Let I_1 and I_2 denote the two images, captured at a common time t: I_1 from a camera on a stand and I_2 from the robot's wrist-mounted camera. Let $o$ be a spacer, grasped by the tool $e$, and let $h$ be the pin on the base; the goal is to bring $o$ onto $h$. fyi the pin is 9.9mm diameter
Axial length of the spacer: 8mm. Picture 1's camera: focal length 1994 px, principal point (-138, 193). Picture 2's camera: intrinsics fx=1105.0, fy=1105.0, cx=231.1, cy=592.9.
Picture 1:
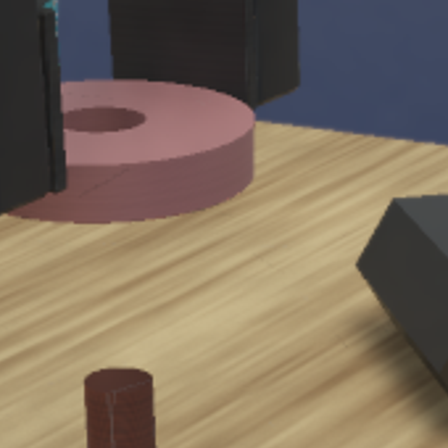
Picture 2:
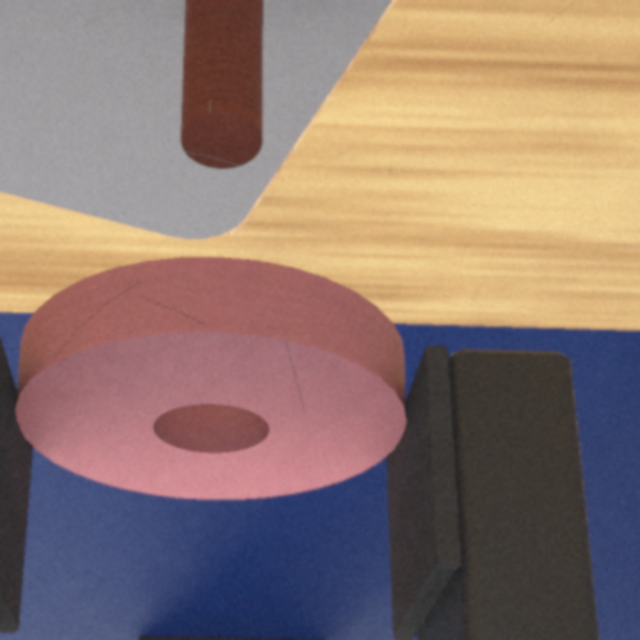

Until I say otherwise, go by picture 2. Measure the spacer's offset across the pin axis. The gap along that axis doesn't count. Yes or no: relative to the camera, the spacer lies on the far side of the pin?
No

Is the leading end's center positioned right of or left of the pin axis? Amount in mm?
left, 1 mm

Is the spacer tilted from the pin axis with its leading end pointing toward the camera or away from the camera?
toward
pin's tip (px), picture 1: (118, 379)
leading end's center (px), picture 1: (101, 175)
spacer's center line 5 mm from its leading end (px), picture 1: (100, 140)
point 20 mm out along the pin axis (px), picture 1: (111, 248)
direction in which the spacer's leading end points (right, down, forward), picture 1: [0.06, 0.95, 0.31]
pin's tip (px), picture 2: (221, 141)
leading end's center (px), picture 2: (212, 363)
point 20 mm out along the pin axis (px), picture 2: (219, 283)
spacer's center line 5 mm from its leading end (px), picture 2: (211, 404)
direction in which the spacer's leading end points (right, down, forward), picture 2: [0.02, -0.96, 0.28]
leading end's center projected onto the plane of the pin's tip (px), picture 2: (217, 136)
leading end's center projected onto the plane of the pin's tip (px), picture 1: (111, 380)

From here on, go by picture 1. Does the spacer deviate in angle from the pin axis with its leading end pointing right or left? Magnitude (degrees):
left, 2 degrees
